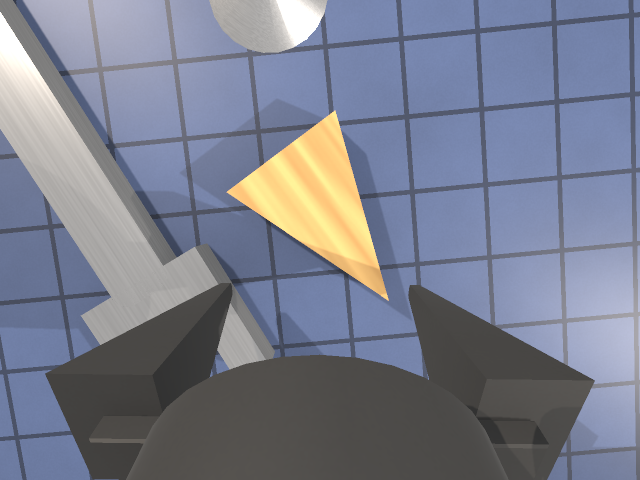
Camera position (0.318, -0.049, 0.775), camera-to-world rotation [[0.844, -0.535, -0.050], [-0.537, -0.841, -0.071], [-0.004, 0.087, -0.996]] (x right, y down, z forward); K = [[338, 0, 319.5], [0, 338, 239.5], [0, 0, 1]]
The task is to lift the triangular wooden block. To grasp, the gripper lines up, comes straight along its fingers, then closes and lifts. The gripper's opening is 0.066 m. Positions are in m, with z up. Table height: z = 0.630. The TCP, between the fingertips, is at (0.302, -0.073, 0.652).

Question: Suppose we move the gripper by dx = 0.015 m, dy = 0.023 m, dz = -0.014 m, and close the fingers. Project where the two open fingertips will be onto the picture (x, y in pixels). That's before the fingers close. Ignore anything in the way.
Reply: (239, 215) and (401, 216)

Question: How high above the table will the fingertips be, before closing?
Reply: 0.008 m

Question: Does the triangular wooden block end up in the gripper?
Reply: Yes
